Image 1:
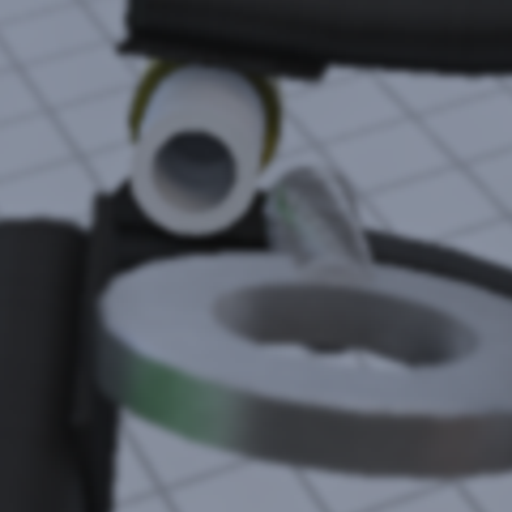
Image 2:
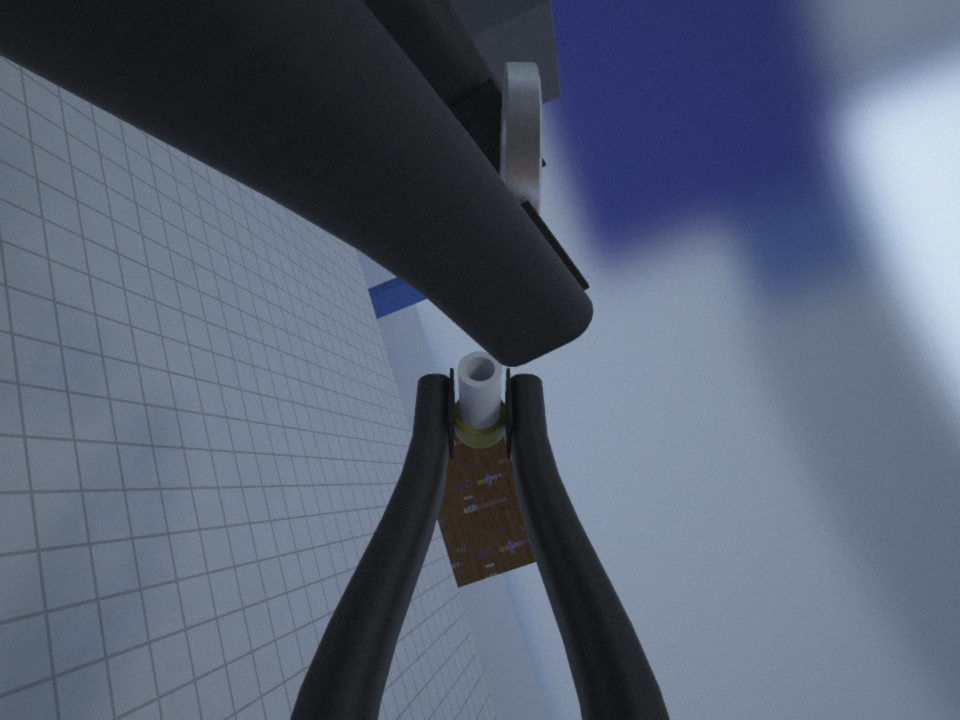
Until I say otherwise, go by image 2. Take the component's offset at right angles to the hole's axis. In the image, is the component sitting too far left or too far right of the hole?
Right
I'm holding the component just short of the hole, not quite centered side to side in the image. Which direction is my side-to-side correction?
Leftward.
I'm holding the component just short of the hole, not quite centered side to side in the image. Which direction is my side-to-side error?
Rightward.
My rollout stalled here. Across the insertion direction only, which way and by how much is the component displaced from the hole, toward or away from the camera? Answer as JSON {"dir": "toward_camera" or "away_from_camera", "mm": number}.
{"dir": "toward_camera", "mm": 8}
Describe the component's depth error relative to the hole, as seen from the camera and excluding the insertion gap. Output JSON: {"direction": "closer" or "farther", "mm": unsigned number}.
{"direction": "closer", "mm": 8}
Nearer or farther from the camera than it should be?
nearer
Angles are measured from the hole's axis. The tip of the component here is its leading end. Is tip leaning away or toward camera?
away
